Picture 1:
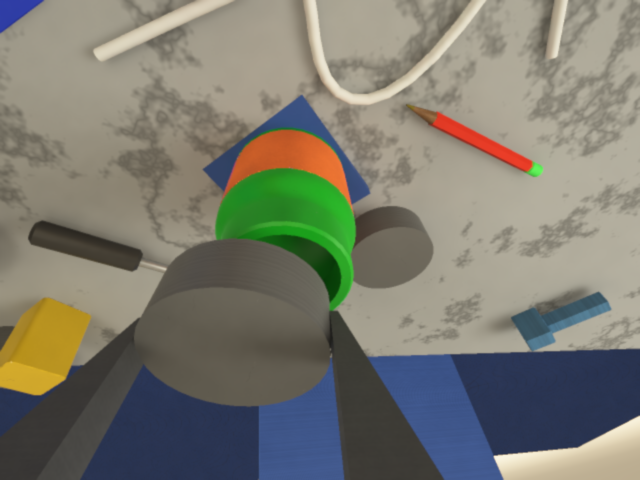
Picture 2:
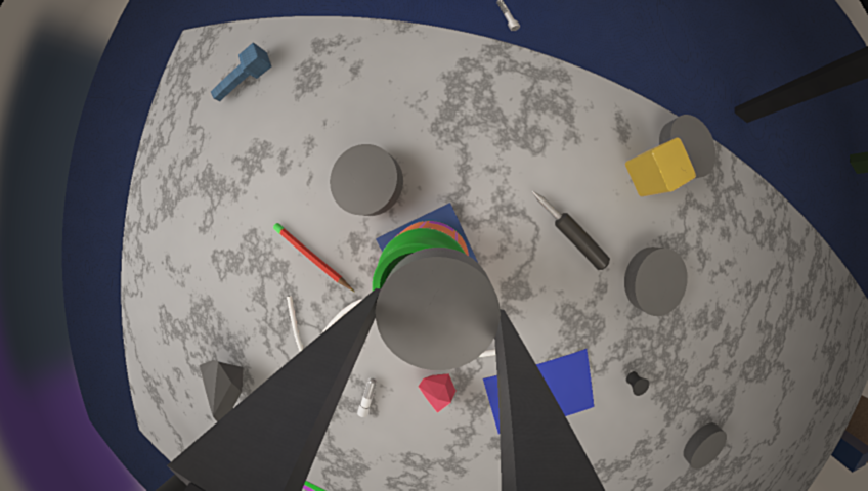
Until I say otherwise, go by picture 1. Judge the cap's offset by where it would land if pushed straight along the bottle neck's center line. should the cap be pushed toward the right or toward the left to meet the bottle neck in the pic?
toward the right

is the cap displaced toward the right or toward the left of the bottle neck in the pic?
toward the left

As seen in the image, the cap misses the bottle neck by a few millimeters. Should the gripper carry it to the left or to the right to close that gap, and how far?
To the right, 12 mm

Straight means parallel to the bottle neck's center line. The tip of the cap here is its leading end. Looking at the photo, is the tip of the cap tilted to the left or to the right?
To the right.

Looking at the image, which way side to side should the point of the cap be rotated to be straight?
Left

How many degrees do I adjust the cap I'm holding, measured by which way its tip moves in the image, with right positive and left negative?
-3°
